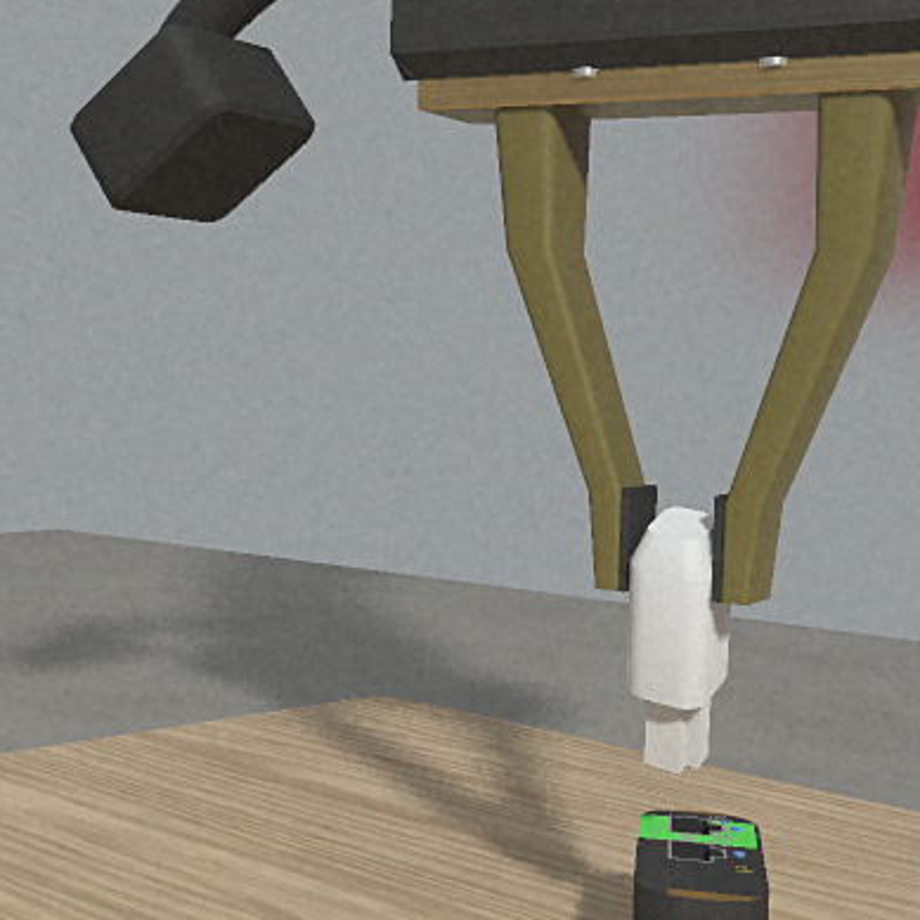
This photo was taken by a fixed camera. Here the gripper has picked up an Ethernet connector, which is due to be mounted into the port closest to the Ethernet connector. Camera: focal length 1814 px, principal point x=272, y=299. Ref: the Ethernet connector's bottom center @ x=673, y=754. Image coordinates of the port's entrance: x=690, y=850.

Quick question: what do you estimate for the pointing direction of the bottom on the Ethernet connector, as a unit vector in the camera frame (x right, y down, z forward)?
[0.04, 0.95, 0.32]
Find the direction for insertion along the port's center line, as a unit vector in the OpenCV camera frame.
[-0.04, 1.00, -0.03]
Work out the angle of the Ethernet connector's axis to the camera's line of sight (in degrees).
58
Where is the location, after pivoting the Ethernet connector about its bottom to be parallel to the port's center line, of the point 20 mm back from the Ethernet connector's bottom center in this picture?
x=677, y=644
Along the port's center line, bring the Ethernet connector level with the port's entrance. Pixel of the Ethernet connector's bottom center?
x=670, y=844
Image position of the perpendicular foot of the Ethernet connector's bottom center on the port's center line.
x=693, y=759
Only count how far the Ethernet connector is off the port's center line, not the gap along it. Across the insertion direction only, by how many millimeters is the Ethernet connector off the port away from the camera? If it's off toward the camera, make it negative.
+3 mm
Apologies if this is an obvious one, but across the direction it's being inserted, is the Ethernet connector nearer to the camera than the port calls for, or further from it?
further
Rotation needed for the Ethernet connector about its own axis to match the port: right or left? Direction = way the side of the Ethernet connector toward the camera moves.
right
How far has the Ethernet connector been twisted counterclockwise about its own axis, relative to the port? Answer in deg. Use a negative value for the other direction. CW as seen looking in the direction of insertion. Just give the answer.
-21
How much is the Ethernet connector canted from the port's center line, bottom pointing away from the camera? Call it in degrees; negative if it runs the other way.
21
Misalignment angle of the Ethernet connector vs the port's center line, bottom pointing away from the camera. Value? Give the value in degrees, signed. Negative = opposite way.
21
